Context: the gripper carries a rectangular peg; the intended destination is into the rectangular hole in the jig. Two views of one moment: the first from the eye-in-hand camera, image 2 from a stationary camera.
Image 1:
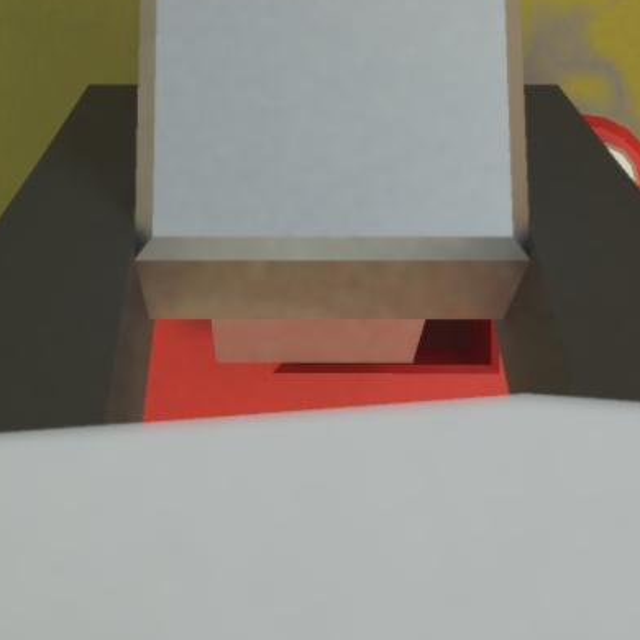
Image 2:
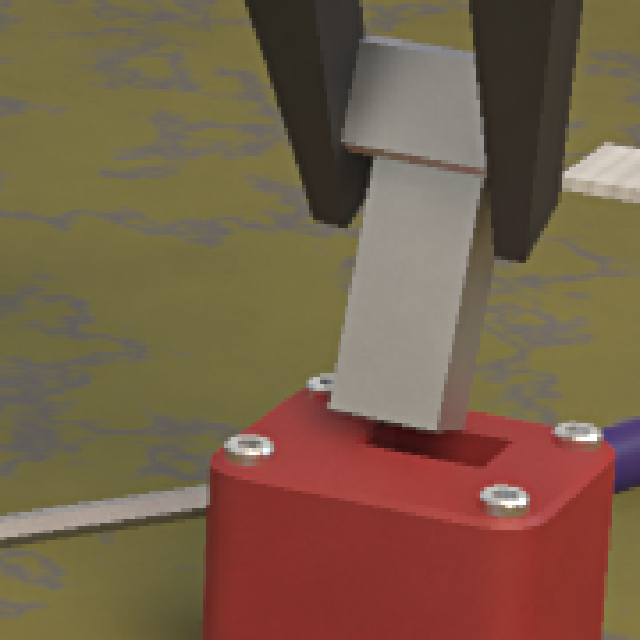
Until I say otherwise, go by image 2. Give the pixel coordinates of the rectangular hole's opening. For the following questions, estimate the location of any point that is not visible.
[437, 439]
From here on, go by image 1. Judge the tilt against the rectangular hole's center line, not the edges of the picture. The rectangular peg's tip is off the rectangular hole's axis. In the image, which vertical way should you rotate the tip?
Up
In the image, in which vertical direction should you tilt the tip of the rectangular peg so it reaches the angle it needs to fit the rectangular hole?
Up
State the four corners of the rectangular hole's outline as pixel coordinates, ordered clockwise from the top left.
[280, 206], [492, 206], [491, 366], [280, 365]
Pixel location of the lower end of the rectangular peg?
[314, 293]
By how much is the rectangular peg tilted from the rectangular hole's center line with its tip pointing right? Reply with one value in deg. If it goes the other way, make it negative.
-1
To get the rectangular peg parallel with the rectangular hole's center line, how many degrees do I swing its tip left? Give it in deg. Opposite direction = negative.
-1
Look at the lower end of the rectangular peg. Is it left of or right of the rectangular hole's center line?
Left
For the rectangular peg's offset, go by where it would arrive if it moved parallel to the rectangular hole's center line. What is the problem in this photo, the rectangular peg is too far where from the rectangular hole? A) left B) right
A
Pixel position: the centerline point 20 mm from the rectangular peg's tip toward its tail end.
[319, 220]
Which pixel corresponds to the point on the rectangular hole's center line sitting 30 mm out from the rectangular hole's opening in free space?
[402, 303]
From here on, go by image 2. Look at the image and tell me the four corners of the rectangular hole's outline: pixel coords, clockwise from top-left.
[360, 442], [396, 413], [514, 436], [479, 465]
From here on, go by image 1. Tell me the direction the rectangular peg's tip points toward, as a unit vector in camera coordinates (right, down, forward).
[0.00, 0.28, 0.96]
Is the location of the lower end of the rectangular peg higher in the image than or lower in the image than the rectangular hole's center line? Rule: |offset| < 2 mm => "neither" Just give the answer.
neither
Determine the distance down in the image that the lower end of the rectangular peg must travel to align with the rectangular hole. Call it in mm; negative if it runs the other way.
-0.5
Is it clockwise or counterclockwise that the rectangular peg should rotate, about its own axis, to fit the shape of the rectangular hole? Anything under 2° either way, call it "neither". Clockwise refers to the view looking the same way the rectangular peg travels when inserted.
neither
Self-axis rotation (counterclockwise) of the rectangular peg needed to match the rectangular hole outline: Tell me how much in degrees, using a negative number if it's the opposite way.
0
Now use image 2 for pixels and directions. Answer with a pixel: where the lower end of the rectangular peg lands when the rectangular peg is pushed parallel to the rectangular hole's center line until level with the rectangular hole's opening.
[395, 432]
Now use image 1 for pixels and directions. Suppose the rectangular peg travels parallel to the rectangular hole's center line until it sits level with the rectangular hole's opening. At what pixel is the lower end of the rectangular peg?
[314, 292]
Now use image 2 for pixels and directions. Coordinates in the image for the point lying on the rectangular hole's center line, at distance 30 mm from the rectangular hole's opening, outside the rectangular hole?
[450, 221]
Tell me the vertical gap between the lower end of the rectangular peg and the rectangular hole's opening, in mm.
1.9 mm
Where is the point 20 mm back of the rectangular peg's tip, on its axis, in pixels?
[423, 269]
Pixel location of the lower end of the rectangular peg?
[396, 419]
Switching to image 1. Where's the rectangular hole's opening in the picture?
[386, 286]
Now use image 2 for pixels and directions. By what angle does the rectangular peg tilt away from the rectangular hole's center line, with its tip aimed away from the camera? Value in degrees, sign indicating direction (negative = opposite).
-15
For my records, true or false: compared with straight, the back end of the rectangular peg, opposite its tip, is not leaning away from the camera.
False
